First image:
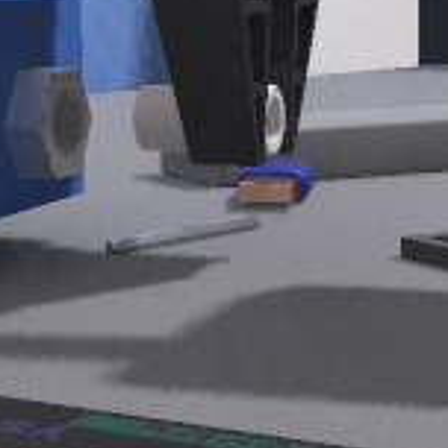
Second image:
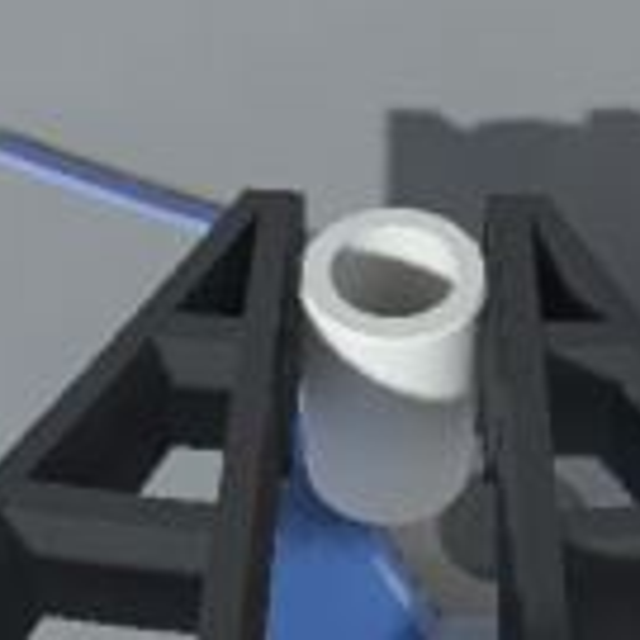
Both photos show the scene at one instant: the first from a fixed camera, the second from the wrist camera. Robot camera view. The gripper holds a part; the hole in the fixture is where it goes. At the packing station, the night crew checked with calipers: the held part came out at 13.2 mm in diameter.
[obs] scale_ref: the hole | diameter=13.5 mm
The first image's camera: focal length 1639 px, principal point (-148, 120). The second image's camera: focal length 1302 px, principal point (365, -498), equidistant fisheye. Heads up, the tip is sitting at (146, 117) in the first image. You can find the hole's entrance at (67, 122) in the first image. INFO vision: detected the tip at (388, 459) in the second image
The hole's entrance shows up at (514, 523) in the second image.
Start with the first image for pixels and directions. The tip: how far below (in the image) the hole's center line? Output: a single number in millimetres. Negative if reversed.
-1.3
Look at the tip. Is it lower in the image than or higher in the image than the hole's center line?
higher
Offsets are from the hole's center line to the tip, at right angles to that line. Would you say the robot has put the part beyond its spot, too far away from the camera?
Yes
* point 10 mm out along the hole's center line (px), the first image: (115, 123)
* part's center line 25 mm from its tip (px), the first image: (271, 119)
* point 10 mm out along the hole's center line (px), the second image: (523, 469)
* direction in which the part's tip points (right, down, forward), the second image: [0.00, 0.96, 0.27]
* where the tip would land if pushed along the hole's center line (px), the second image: (386, 524)
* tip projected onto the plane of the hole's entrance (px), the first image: (90, 116)
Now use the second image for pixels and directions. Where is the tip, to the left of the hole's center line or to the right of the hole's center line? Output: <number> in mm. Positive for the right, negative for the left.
-11.1
